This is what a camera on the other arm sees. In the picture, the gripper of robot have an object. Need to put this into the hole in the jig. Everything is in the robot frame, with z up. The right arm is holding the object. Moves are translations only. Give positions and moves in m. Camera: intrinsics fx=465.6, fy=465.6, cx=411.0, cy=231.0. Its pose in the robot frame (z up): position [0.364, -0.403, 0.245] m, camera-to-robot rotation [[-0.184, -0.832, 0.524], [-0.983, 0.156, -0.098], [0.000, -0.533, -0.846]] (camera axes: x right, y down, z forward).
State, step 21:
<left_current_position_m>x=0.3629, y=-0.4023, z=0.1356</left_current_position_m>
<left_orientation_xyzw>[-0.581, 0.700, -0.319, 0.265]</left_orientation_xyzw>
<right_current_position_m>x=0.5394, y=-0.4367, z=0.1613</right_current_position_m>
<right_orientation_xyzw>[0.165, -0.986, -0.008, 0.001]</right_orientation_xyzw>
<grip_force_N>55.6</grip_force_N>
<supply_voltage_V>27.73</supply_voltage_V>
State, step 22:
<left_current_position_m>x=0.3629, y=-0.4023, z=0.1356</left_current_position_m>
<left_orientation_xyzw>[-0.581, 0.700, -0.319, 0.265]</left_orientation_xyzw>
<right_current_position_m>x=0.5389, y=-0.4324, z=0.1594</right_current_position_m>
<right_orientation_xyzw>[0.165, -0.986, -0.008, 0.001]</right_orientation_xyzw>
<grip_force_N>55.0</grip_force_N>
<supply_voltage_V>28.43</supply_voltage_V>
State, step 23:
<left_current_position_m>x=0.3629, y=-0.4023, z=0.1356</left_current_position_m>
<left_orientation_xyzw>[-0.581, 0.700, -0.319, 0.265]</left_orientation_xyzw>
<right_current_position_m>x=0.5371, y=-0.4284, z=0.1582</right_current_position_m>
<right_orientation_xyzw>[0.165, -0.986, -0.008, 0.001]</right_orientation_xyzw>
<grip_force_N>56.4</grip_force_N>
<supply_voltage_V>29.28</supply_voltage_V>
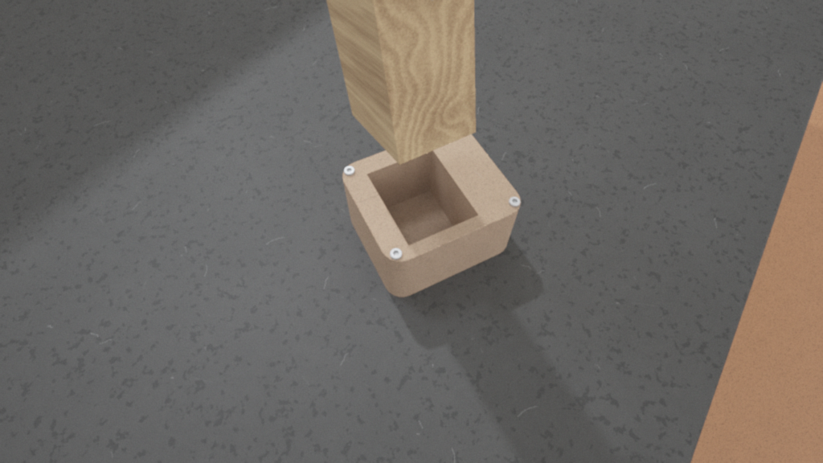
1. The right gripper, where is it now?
x=0.5371, y=-0.4284, z=0.1582
